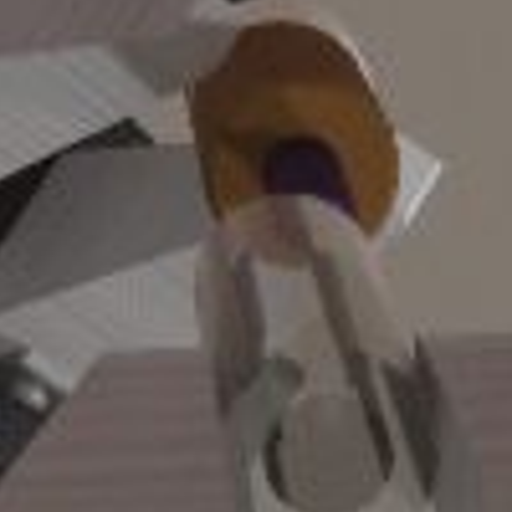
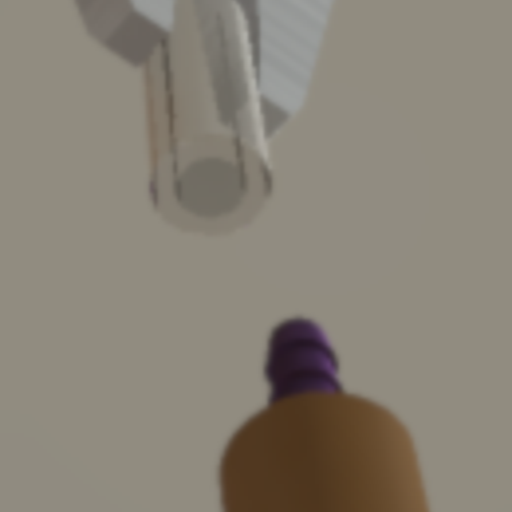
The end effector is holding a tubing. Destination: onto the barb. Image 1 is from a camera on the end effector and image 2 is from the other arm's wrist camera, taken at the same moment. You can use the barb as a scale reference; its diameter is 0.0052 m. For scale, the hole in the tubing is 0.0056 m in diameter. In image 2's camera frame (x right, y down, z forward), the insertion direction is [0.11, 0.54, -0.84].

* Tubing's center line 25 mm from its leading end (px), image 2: (193, 37)
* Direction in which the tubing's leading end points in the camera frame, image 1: [-0.08, -0.11, 0.99]
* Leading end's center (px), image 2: (211, 188)
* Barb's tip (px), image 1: (319, 230)
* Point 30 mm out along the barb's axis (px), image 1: (371, 393)
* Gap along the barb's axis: 20.8 mm
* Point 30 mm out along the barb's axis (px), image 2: (261, 124)
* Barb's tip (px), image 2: (296, 340)
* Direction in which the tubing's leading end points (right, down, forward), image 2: [0.11, 0.54, -0.84]
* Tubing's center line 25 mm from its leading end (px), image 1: (326, 446)
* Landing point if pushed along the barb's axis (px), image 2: (230, 346)
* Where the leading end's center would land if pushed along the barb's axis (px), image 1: (259, 181)
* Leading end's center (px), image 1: (284, 281)
